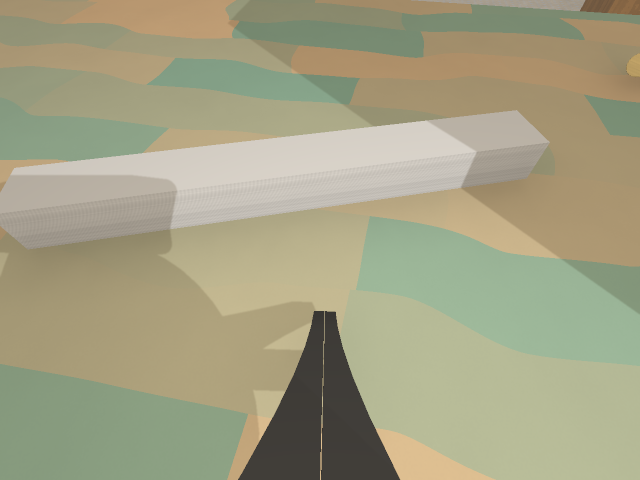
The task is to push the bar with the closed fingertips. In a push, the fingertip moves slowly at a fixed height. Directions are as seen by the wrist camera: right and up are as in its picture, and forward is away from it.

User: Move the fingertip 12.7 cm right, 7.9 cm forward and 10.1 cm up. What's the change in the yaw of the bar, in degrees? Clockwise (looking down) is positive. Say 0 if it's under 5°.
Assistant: -9
